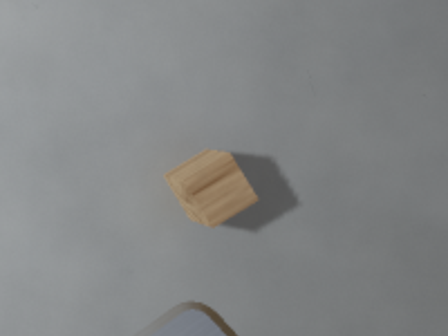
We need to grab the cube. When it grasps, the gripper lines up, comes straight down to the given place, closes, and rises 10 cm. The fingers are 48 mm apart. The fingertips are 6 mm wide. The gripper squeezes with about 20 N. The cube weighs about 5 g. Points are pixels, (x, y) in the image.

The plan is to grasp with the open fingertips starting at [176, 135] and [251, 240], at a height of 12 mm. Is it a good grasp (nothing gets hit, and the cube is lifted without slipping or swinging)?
Yes
